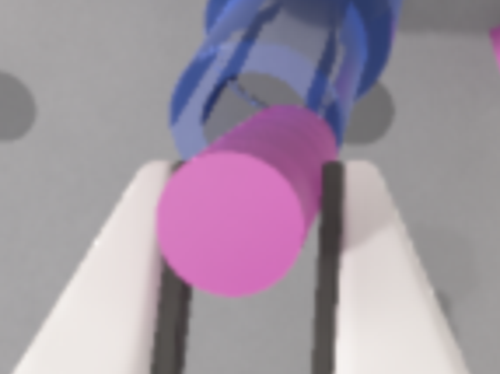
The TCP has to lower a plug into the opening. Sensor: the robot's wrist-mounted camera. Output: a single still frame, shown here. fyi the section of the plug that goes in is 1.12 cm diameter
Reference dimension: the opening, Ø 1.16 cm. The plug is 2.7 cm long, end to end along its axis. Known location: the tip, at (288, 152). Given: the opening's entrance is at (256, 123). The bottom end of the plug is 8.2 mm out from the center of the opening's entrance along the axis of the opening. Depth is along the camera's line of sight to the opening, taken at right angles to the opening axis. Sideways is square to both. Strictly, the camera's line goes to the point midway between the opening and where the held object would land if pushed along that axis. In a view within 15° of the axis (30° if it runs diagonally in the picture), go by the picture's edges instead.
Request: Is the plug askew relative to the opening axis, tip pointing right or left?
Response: right

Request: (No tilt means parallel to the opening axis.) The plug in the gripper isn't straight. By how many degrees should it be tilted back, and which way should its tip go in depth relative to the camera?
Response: 9°, tip toward the camera

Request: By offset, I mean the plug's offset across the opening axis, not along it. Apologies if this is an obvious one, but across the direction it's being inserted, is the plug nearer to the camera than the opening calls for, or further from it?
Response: nearer

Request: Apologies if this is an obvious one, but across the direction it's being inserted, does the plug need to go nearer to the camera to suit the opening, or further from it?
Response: further
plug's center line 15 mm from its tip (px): (258, 189)
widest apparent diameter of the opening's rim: 111 px
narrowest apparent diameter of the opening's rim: 100 px
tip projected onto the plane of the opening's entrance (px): (299, 122)
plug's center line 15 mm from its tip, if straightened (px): (264, 217)
